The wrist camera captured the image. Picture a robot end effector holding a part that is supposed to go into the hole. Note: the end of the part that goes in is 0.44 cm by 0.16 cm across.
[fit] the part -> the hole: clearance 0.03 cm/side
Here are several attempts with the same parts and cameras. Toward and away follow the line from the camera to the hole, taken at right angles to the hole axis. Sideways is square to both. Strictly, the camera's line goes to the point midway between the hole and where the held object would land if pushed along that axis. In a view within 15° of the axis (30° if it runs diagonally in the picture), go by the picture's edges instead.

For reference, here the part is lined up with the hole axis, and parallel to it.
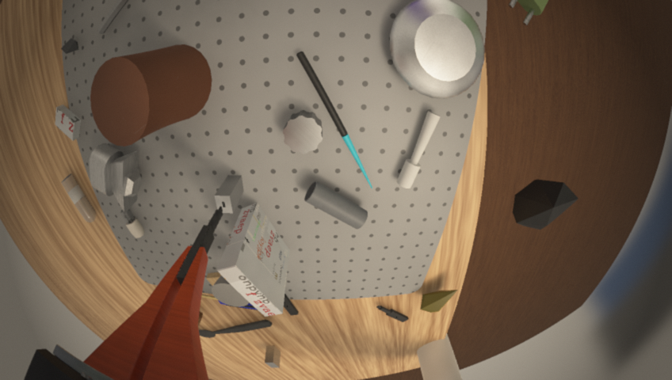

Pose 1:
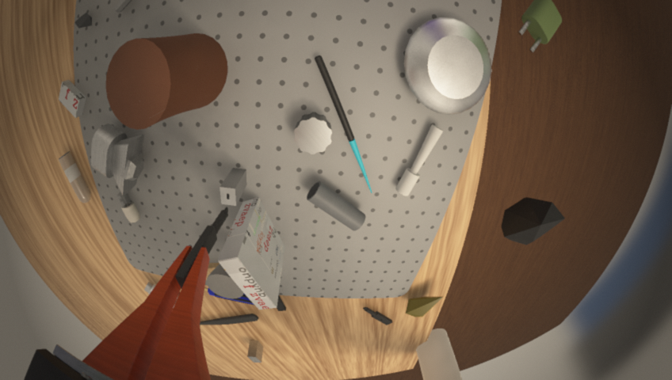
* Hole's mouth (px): (228, 196)

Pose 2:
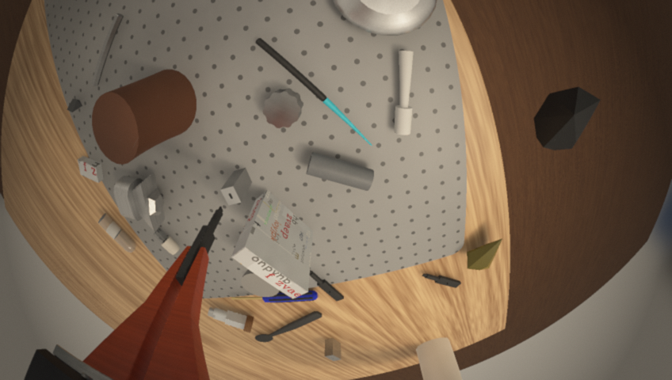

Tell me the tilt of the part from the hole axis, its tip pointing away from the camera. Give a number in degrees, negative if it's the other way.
2
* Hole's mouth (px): (230, 196)
